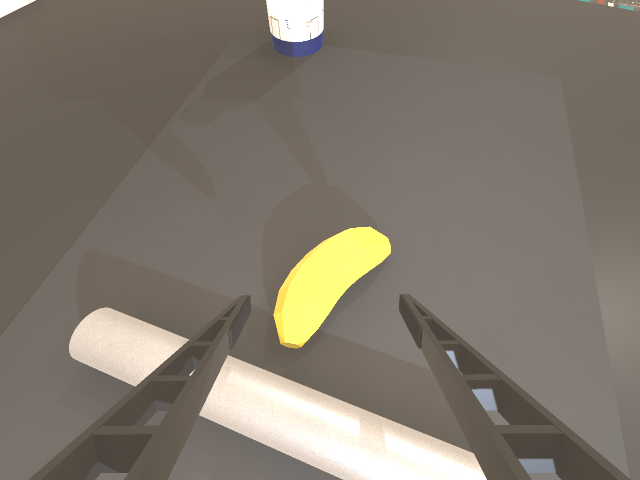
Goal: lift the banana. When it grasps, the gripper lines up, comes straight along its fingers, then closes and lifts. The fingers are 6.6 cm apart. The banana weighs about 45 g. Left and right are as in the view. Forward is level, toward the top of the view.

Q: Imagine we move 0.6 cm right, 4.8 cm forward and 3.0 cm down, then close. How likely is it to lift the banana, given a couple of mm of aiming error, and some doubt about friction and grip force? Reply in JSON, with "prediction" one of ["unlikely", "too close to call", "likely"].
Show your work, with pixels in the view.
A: Open fingertips: [279, 245] and [389, 244]
Their height above the table: 2.0 cm
Way in: clear.
The fingers overlap it by 1.6 cm from their tips.
They meet a corner or a slope.
That's too steep for friction to hold.
Answer: {"prediction": "unlikely"}

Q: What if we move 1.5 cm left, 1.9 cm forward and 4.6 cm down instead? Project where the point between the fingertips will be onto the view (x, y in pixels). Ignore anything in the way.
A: [298, 301]

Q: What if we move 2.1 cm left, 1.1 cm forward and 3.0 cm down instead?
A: [285, 303]
